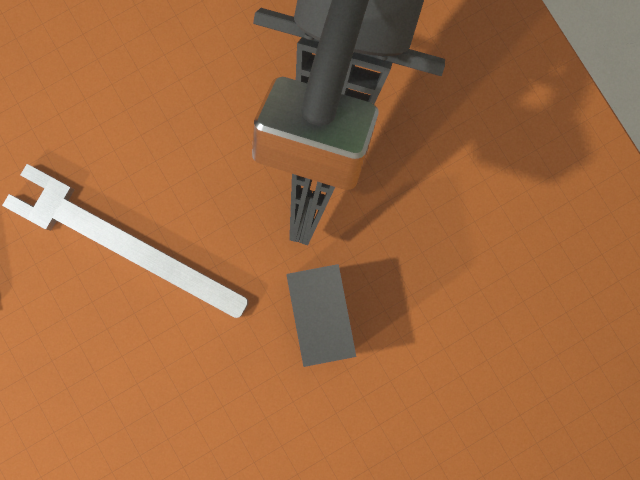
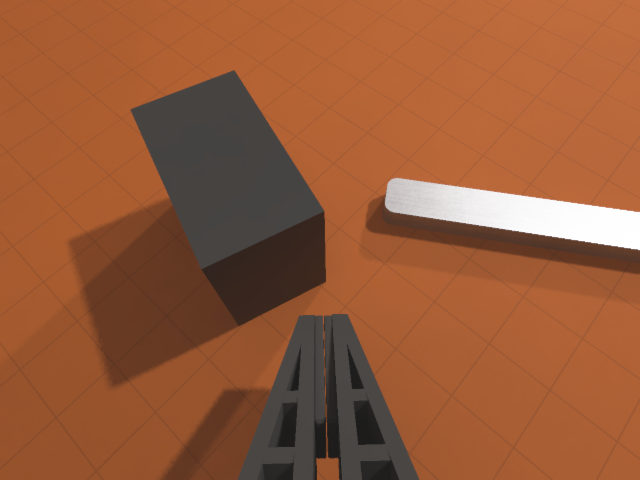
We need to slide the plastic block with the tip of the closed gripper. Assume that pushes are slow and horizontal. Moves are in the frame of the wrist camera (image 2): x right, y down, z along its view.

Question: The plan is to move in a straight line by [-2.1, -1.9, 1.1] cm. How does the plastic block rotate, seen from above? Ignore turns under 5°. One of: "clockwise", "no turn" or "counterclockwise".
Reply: clockwise

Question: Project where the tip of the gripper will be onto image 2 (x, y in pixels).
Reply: [240, 246]

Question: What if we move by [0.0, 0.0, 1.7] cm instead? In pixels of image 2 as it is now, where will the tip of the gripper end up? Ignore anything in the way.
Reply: [323, 317]
